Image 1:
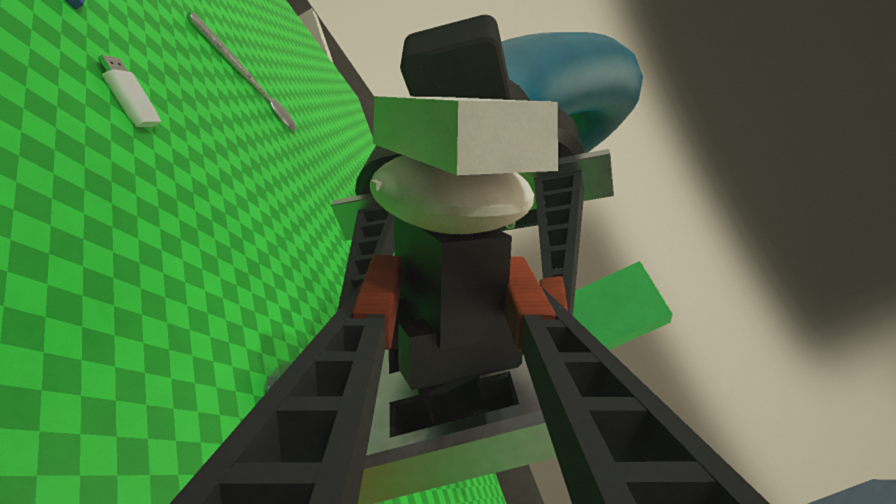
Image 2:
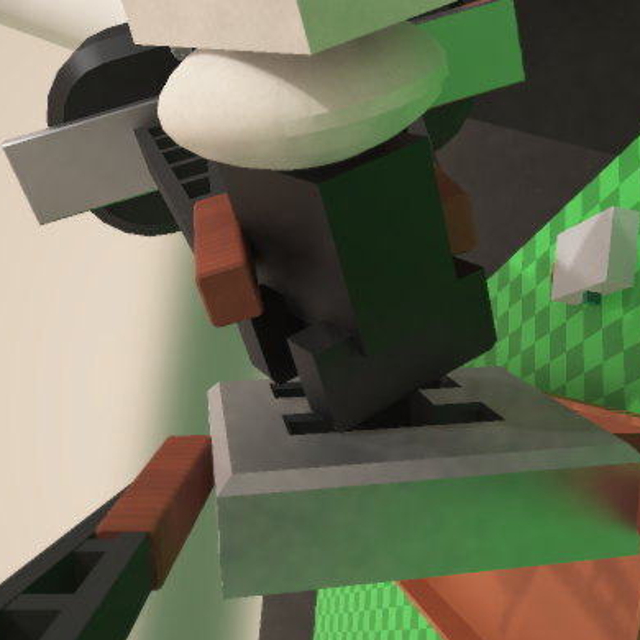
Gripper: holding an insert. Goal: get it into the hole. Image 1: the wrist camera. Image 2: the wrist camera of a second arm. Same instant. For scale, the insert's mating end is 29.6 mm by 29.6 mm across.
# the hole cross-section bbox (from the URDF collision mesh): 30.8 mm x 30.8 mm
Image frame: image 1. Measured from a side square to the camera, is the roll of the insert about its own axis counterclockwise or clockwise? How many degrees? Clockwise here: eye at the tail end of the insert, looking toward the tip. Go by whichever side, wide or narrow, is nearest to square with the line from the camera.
23 degrees counterclockwise

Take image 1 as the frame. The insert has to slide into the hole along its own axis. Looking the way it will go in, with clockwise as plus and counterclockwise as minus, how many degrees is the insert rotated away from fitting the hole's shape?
-18°

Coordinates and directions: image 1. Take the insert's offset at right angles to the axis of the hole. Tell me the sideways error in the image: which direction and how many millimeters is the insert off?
Right, 1.2 mm

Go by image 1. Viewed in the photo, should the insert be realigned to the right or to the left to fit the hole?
Left

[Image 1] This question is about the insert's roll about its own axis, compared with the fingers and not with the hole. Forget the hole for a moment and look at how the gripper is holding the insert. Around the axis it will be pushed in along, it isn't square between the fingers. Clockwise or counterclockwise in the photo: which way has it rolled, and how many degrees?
counterclockwise, 21 degrees

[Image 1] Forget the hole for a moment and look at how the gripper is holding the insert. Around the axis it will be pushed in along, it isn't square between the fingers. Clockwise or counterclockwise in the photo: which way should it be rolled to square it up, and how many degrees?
clockwise, 21 degrees

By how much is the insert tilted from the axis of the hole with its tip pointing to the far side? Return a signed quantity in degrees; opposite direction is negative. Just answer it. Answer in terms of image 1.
-12

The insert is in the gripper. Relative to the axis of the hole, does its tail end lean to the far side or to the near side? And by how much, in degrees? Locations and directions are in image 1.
12 degrees to the far side

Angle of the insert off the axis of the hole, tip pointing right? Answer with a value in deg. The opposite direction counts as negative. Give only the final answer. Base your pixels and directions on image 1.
-18

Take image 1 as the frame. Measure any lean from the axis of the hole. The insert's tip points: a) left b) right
a
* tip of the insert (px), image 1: [444, 351]
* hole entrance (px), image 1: [447, 372]
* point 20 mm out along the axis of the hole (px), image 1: [427, 317]
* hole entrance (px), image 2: [377, 400]
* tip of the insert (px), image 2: [370, 360]
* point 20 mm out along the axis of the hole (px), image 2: [376, 278]
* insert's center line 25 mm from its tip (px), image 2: [330, 216]
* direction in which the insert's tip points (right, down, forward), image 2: [0.23, 0.81, 0.54]
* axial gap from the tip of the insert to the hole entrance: 0.0069 m
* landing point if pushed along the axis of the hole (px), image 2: [371, 401]
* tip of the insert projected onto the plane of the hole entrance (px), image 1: [450, 369]
